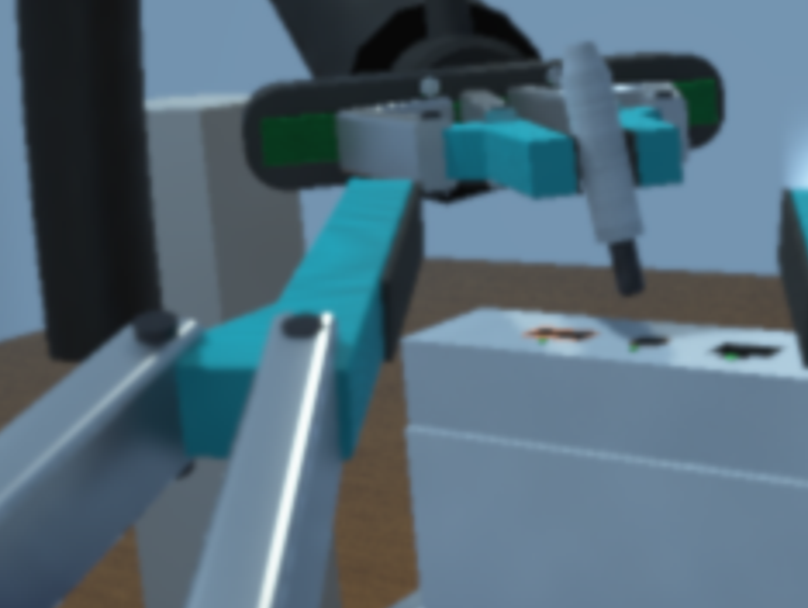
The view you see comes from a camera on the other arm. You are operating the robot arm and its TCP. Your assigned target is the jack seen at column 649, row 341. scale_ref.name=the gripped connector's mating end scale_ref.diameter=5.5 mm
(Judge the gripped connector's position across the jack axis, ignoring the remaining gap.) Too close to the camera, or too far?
Too far.
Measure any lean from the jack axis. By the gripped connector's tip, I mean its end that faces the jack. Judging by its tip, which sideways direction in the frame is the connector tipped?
Right
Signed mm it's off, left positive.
3 mm
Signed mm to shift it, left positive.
-3 mm
